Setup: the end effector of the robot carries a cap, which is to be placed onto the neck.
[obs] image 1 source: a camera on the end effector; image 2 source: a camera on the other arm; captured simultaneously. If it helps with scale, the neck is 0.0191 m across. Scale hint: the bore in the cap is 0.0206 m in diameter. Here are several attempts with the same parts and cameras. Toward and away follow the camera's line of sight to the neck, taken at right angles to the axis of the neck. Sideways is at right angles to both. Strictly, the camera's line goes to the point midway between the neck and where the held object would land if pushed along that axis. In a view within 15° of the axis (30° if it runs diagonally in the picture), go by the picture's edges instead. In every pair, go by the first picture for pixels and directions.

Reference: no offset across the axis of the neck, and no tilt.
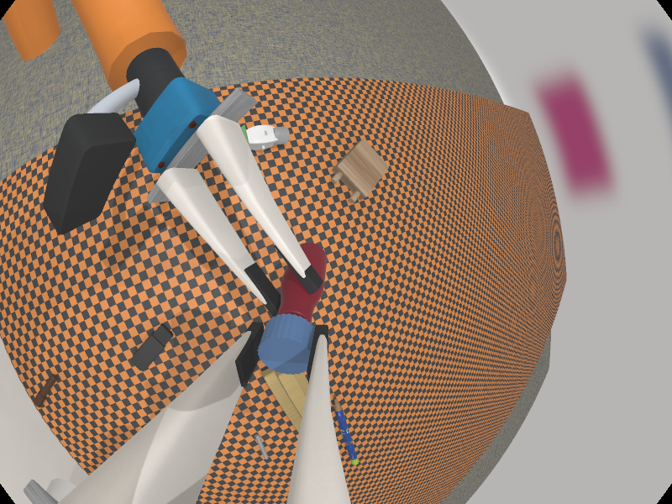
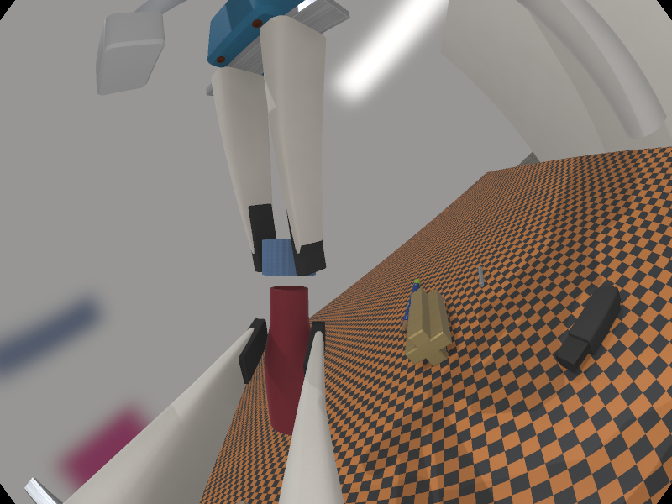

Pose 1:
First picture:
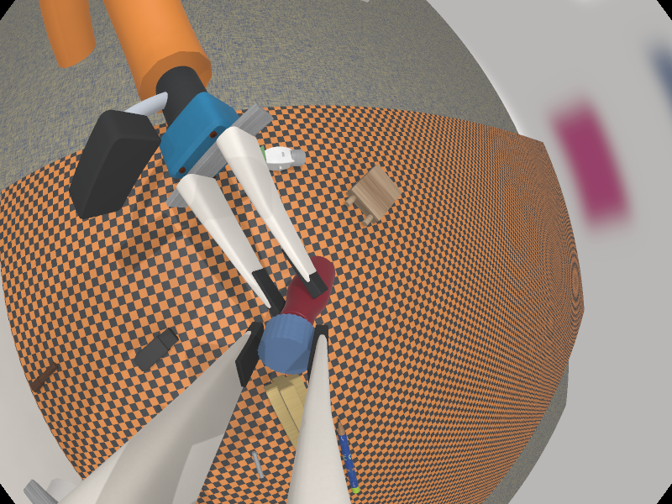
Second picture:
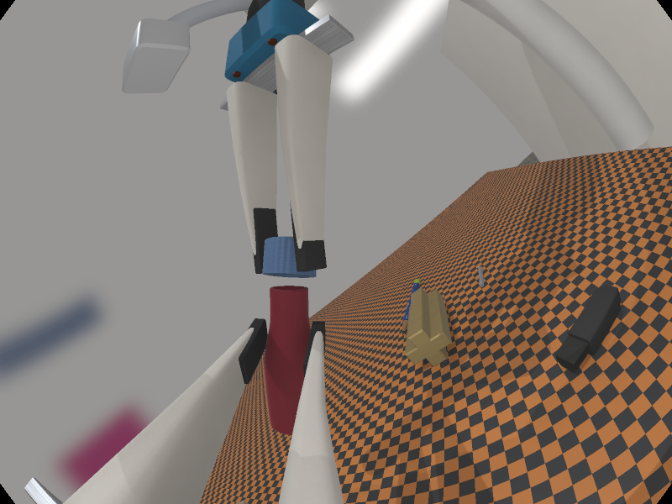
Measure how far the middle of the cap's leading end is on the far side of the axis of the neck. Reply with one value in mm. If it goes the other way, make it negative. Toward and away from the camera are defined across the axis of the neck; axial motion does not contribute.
0.2

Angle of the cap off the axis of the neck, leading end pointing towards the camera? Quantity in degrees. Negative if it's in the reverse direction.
5

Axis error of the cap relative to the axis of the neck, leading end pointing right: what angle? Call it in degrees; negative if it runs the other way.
-7

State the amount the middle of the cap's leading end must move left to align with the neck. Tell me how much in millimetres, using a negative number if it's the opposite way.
0.1
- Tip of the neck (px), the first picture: (293, 326)
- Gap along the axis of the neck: 6.0 mm

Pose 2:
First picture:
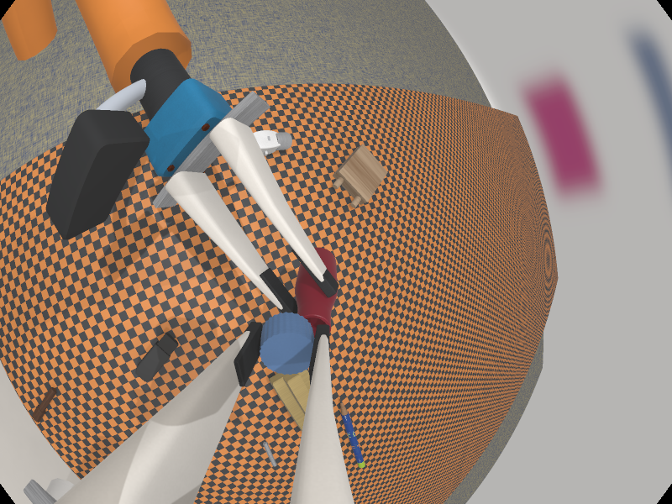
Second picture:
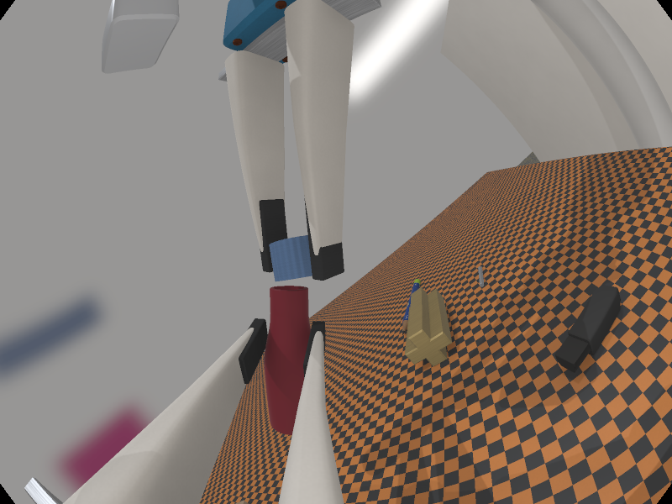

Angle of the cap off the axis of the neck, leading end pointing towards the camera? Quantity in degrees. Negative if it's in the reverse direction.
-6

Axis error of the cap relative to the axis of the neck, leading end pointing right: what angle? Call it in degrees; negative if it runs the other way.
-8

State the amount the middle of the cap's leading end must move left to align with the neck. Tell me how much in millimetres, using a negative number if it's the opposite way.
-12.9
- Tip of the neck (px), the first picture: (313, 328)
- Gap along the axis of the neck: 6.3 mm

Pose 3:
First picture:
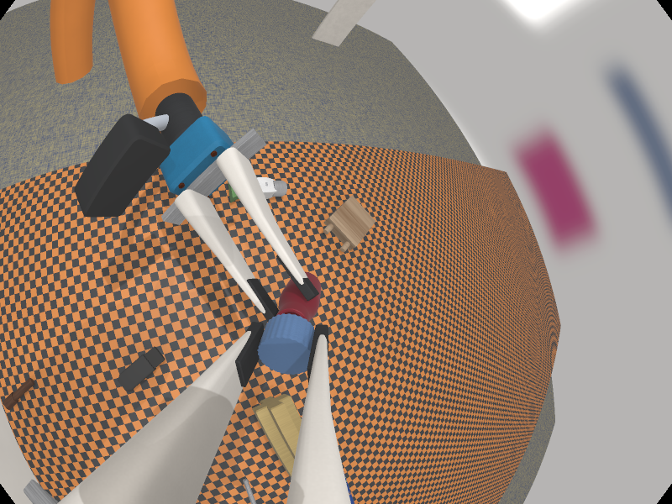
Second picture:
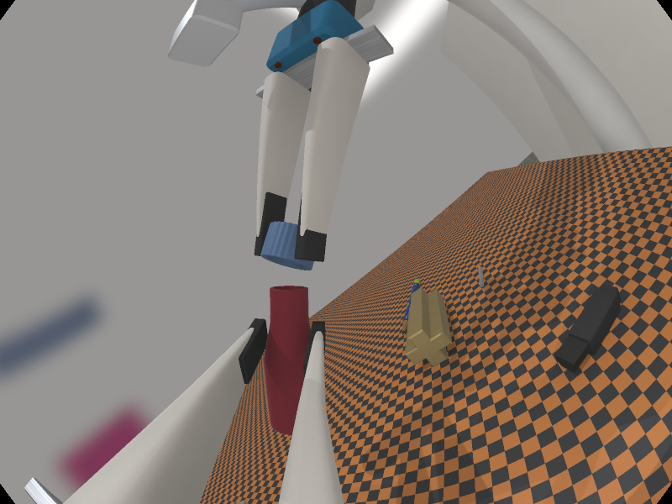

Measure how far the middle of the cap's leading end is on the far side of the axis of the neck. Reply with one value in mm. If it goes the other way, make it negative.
-1.0

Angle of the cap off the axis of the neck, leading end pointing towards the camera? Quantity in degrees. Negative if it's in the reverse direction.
18

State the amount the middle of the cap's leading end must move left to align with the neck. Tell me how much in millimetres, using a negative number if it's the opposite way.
1.5
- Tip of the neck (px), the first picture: (290, 324)
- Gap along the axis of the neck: 12.2 mm
